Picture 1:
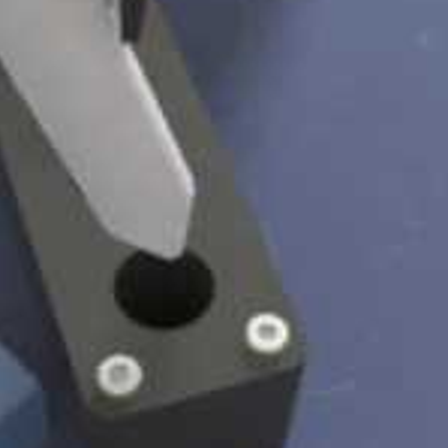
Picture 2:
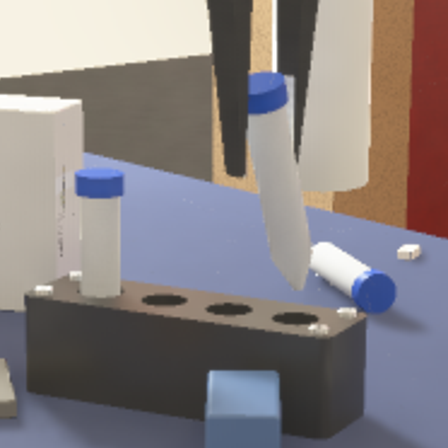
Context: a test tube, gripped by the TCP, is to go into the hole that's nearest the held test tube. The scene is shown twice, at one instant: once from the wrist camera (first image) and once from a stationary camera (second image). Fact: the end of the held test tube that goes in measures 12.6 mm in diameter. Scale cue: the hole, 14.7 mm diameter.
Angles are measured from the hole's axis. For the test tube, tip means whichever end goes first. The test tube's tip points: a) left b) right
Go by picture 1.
b
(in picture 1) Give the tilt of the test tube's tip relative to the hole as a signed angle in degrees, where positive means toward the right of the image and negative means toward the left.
+18°
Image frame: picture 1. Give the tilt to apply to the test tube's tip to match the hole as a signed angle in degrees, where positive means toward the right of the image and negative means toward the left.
-18°
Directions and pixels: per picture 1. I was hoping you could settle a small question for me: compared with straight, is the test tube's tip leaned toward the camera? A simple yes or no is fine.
No
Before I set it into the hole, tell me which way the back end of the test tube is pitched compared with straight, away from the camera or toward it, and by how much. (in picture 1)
Toward the camera by 2°
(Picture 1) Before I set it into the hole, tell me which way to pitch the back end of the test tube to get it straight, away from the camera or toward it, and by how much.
Away from the camera by 2°
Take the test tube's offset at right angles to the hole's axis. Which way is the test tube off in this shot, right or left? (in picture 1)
It's off to the right.
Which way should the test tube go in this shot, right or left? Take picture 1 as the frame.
It should go left.
